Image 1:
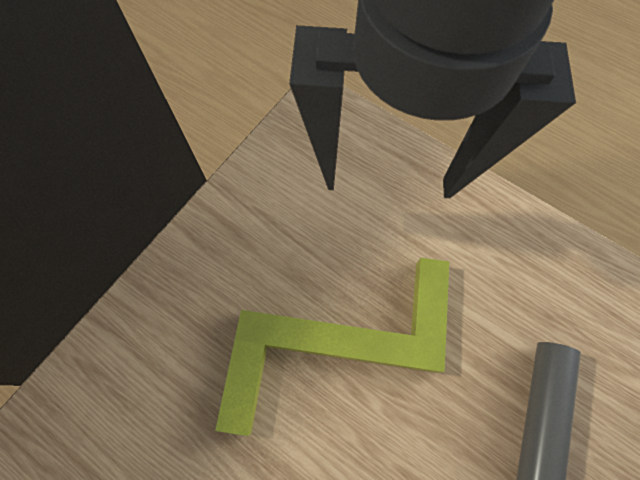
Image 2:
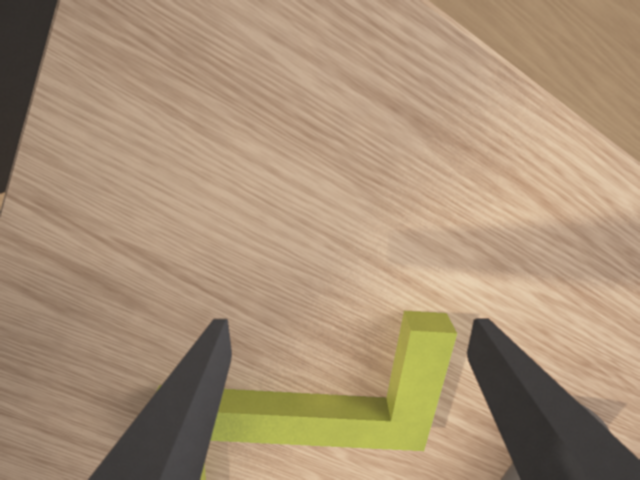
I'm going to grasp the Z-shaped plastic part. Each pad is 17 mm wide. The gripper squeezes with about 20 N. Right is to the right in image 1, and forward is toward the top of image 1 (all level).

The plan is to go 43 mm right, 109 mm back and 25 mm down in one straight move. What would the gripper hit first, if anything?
Nothing
